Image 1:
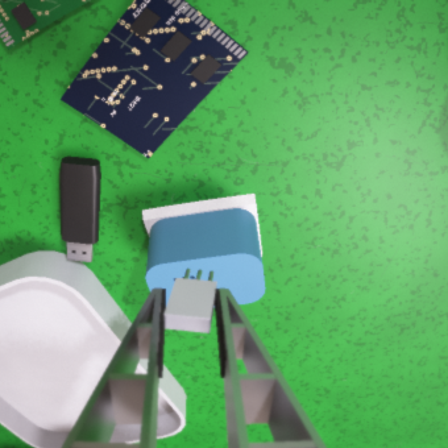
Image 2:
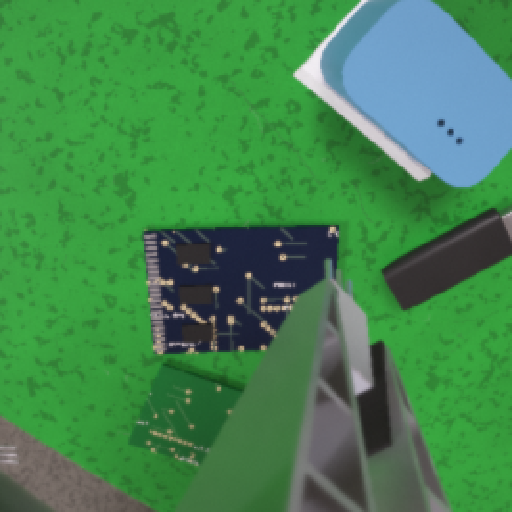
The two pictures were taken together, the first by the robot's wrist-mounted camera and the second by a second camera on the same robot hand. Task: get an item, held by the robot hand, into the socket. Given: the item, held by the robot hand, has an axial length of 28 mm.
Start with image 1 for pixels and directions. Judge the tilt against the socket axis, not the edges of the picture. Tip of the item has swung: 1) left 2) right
2
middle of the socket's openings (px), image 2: x=451, y=132
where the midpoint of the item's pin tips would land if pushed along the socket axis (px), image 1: x=199, y=199
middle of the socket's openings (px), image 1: x=183, y=278
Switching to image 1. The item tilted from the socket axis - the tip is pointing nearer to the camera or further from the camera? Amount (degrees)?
further, 18.1°
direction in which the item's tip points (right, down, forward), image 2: [-0.04, -0.73, 0.69]
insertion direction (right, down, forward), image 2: [-0.21, -0.48, 0.85]
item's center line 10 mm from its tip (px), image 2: x=340, y=305
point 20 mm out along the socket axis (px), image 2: x=483, y=150
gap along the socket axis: 34.7 mm
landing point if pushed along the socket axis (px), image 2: x=308, y=218
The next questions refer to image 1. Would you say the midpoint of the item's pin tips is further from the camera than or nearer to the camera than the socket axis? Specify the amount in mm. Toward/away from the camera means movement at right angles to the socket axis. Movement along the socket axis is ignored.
nearer, 41.3 mm
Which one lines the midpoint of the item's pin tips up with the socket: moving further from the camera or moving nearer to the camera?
further
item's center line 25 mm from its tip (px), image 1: x=188, y=318
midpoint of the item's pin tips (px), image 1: x=200, y=271
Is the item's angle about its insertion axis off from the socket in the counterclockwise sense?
No.
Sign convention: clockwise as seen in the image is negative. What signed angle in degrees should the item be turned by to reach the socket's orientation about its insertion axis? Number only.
11.6
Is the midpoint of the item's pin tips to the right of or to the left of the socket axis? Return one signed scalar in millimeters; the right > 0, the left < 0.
+5.6
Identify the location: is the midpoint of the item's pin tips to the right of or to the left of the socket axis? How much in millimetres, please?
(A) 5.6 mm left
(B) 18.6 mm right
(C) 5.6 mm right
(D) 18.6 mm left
C
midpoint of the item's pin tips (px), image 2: x=338, y=272
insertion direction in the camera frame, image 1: [0.01, -0.79, 0.61]
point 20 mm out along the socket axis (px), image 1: x=183, y=317
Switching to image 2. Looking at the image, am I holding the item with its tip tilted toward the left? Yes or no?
No
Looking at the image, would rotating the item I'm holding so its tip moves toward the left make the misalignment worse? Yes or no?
No
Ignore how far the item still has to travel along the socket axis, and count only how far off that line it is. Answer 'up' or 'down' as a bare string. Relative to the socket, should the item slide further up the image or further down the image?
up
